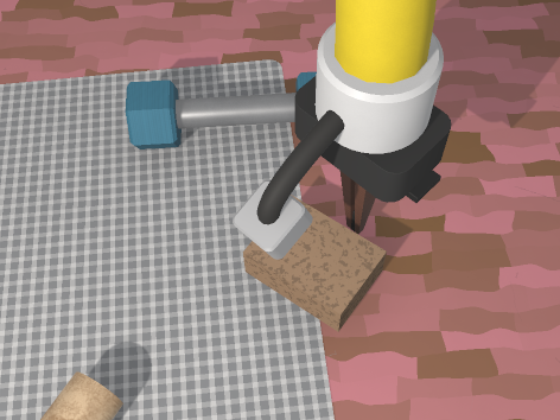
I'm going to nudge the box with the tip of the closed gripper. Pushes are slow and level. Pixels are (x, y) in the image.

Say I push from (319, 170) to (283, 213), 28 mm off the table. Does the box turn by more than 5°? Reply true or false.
true
